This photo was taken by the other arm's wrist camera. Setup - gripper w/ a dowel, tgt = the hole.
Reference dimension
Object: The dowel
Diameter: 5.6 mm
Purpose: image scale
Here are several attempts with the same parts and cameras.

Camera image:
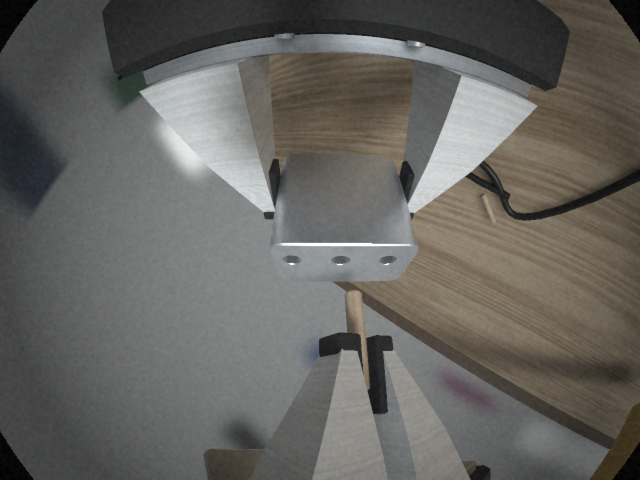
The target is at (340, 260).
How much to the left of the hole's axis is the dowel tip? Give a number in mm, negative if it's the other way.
-4

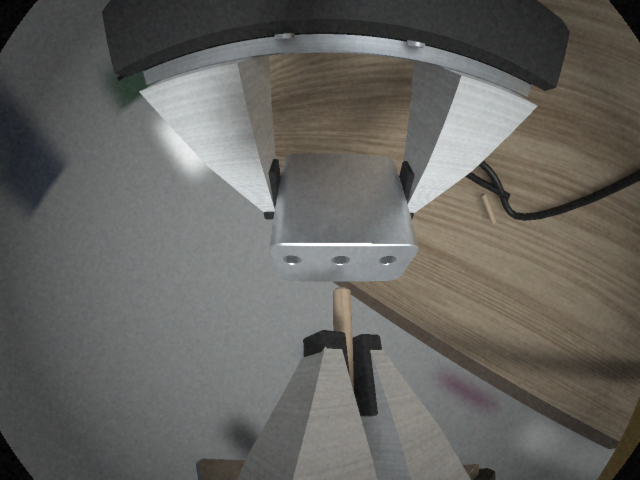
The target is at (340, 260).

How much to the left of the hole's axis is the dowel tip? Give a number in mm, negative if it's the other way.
0

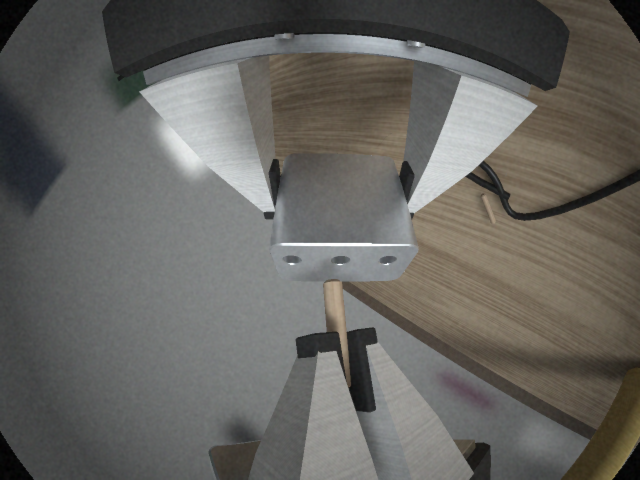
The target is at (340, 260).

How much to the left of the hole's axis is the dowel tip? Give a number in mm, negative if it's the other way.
+3

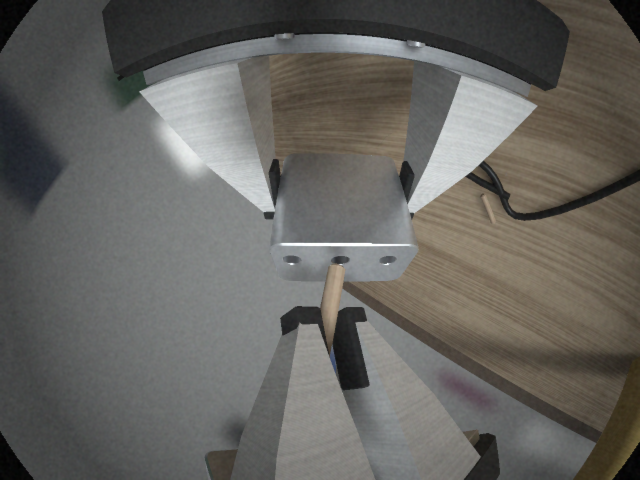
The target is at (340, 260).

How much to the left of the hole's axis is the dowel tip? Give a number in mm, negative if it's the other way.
+1

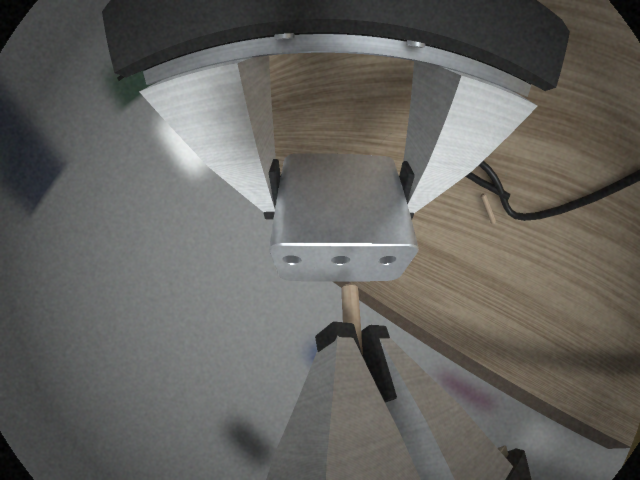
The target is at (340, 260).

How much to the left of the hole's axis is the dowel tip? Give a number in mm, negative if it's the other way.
-3

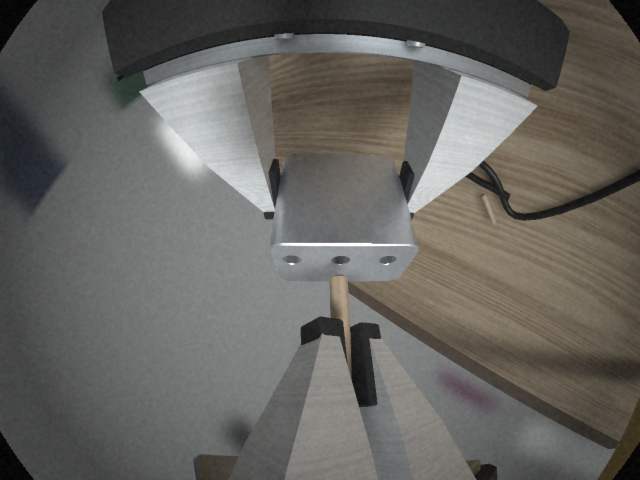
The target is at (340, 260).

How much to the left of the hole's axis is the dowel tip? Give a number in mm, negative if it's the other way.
+1

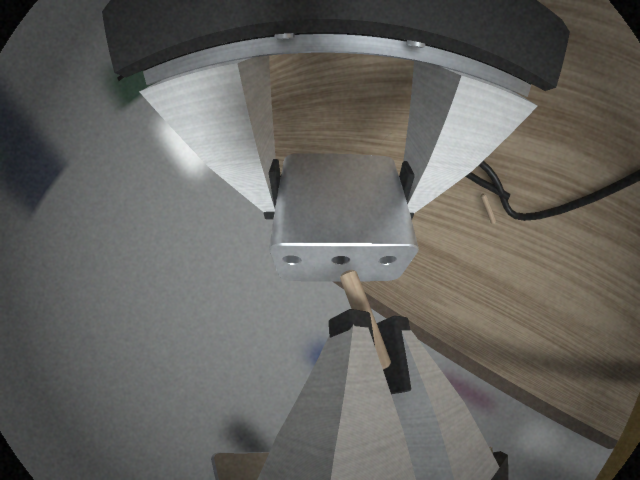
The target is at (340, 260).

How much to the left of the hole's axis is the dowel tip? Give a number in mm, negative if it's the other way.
-2

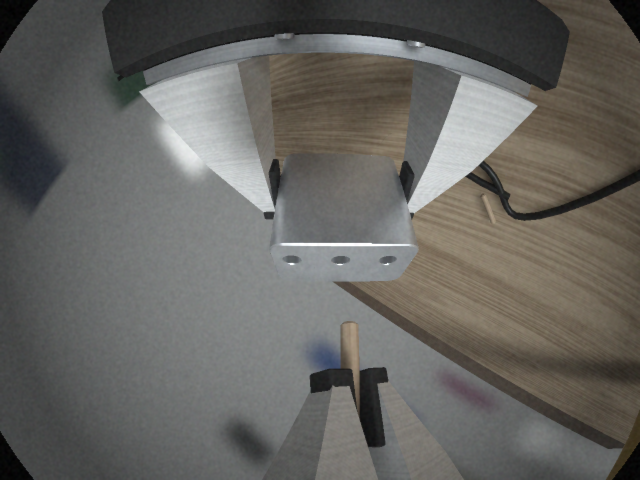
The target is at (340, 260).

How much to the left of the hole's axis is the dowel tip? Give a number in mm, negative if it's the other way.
-2
